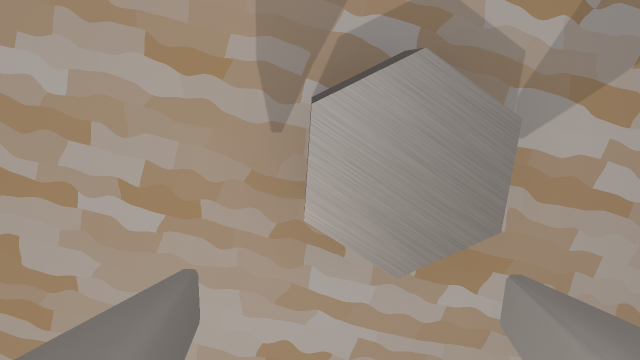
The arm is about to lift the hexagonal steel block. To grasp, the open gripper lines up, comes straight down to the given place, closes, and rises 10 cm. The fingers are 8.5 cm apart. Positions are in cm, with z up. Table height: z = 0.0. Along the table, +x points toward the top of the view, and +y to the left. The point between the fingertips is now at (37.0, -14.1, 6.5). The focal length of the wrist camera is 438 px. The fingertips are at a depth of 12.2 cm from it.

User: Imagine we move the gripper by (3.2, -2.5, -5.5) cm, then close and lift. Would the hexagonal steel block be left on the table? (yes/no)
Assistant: no

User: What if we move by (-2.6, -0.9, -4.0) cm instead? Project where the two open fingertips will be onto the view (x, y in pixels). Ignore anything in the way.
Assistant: (253, 303) and (474, 306)

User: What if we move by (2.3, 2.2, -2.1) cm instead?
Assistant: (140, 195) and (412, 200)
